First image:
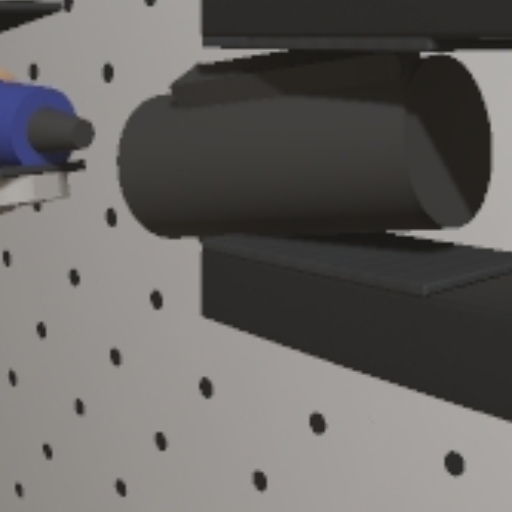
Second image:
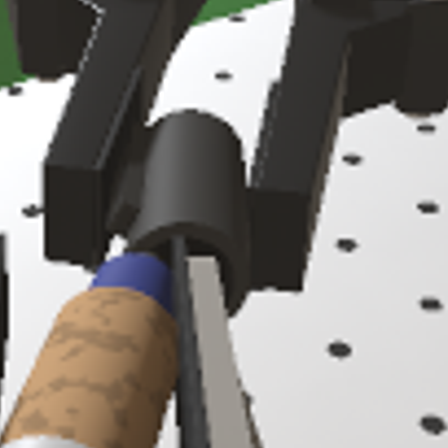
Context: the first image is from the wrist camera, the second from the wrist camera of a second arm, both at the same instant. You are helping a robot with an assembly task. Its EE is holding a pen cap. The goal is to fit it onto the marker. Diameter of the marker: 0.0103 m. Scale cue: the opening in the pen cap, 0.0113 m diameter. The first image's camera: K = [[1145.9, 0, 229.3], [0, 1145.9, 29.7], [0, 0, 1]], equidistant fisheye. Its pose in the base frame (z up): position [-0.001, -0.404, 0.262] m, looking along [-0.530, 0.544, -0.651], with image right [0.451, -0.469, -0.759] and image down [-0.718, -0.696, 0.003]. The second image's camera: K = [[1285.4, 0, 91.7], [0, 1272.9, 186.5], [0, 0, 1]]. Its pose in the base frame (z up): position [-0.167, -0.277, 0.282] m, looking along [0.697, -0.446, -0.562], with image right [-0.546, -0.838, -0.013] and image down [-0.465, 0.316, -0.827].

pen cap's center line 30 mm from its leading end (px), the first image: (415, 144)
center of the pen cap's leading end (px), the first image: (168, 166)
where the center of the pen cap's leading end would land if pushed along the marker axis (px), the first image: (122, 161)
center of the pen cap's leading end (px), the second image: (185, 280)
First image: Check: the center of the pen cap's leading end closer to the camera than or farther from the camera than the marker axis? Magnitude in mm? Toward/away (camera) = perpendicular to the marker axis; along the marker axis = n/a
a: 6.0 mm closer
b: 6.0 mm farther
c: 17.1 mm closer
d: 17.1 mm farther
b
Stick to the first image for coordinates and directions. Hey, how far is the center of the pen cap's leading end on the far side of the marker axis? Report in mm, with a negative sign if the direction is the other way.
6.0
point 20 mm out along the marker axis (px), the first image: (228, 148)
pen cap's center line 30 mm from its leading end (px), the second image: (189, 169)
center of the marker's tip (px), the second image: (148, 263)
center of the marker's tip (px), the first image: (83, 134)
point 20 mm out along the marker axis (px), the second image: (178, 185)
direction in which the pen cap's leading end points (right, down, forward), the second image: [-0.08, 0.44, -0.90]
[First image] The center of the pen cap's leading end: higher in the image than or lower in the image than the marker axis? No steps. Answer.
lower
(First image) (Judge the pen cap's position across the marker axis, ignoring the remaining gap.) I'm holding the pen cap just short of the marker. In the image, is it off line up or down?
down
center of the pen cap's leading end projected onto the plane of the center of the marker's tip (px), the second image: (175, 311)
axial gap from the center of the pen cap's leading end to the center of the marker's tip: 6.9 mm
